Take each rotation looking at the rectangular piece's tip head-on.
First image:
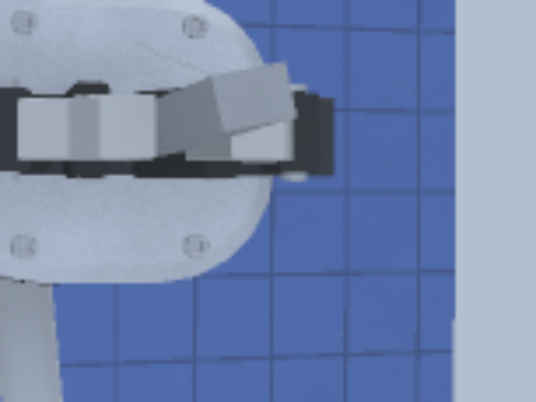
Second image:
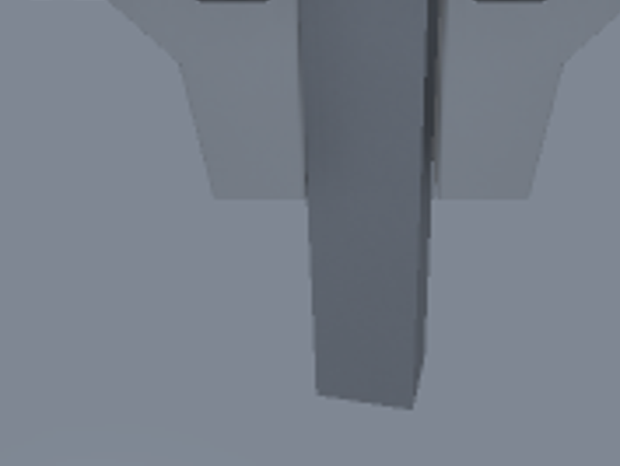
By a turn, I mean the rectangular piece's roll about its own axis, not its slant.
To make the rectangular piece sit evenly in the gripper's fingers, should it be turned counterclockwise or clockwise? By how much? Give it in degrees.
12° clockwise
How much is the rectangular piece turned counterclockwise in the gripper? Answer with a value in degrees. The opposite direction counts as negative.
12
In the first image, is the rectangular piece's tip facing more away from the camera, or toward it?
toward
